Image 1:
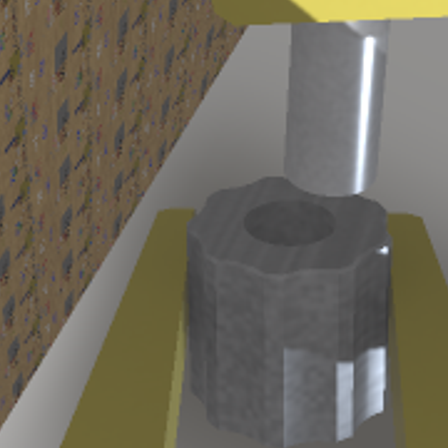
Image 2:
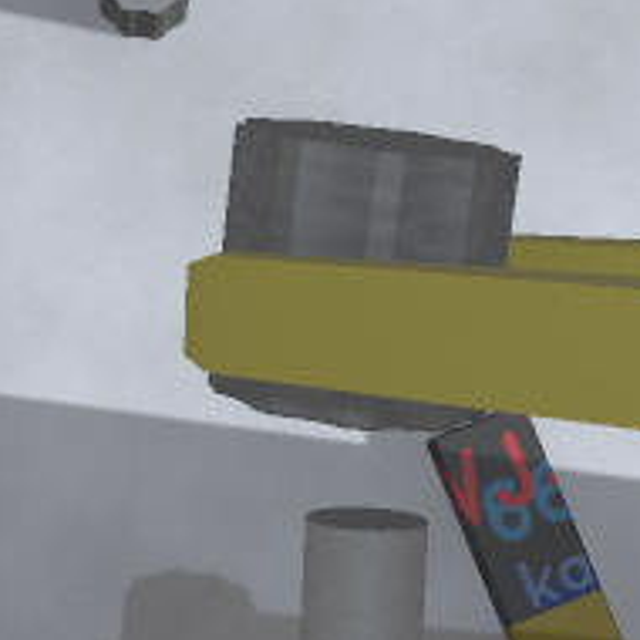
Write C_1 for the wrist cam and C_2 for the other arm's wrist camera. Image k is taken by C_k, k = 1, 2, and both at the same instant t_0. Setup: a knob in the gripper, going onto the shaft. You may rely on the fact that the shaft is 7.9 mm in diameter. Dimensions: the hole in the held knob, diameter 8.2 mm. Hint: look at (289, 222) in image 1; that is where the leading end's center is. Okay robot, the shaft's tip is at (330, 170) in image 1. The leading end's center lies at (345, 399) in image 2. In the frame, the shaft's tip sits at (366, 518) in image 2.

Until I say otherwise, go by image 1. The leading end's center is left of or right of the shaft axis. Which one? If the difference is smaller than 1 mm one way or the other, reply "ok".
Left
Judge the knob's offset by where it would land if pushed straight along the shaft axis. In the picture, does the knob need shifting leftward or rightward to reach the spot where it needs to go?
It needs shifting rightward.
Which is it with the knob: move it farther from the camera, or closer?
Move it closer to the camera, 2.4 mm.
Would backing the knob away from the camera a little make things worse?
Yes
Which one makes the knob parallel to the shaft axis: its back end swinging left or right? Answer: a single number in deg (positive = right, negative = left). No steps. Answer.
-3
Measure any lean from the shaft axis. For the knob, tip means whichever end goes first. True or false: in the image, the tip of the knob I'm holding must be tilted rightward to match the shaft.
True
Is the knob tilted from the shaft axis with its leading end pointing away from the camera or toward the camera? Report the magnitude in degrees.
Away, 5 degrees
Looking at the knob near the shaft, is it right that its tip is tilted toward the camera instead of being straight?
No
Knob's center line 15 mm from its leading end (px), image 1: (289, 367)
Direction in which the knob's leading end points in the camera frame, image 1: [-0.01, -0.94, -0.34]
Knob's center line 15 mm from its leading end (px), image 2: (374, 169)
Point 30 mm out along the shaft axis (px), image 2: (389, 42)
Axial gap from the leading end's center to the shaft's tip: 7.2 mm
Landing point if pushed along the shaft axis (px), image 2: (340, 507)
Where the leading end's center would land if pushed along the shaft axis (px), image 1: (294, 153)
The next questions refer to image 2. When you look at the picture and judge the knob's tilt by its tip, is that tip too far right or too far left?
The tip is too far left.
